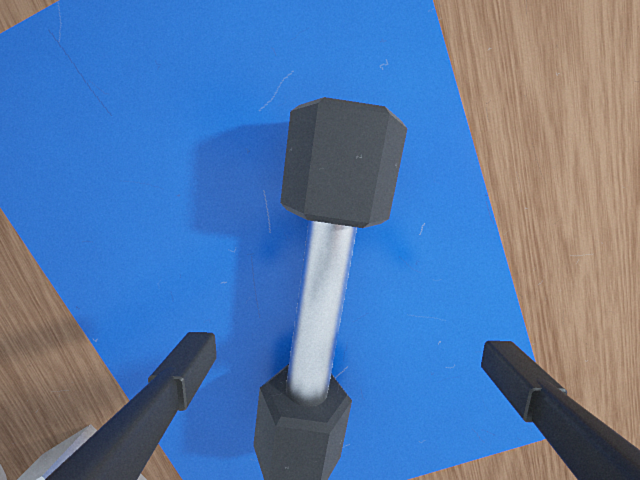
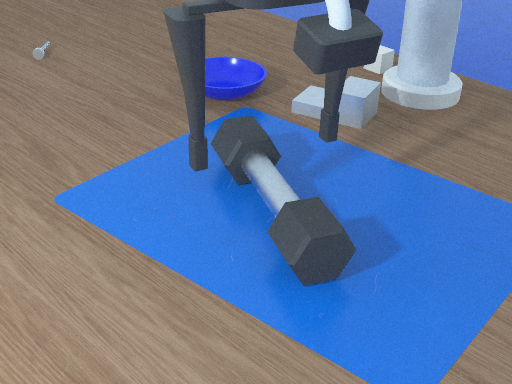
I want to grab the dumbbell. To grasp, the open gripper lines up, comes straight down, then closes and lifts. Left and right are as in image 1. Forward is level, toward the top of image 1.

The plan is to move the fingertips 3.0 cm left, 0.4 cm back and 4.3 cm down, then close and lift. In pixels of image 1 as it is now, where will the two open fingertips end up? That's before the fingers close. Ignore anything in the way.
[192, 303] and [380, 309]

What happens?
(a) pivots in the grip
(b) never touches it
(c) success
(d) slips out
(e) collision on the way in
c

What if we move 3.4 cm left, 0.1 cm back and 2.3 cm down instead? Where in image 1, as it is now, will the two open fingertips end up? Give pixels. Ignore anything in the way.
[162, 319] and [380, 325]

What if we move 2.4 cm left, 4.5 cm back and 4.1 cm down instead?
[207, 373] and [388, 379]

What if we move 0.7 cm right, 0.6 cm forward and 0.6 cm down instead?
[237, 325] and [493, 332]

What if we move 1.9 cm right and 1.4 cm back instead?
[267, 378] and [526, 386]

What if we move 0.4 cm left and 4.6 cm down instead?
[240, 295] and [427, 300]
